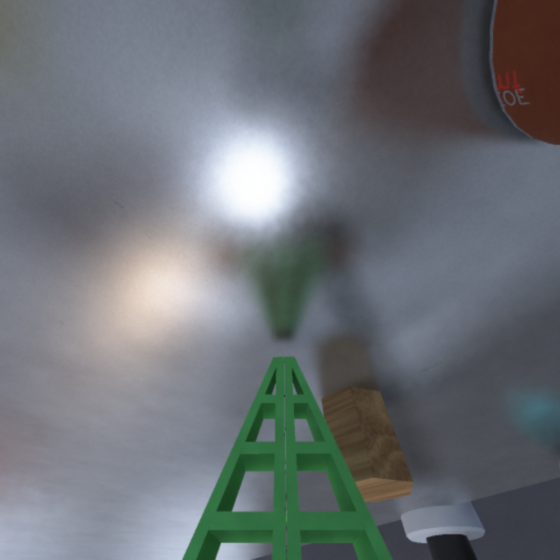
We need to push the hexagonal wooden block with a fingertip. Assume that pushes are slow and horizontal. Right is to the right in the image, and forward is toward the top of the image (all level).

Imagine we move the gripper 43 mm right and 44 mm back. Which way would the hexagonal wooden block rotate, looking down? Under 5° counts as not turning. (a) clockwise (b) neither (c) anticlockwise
a

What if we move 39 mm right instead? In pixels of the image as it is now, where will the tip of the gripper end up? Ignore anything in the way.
(370, 362)

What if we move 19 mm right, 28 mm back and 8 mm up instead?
(323, 410)

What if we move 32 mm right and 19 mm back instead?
(347, 386)

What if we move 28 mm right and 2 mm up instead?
(346, 367)

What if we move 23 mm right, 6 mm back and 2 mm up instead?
(333, 374)
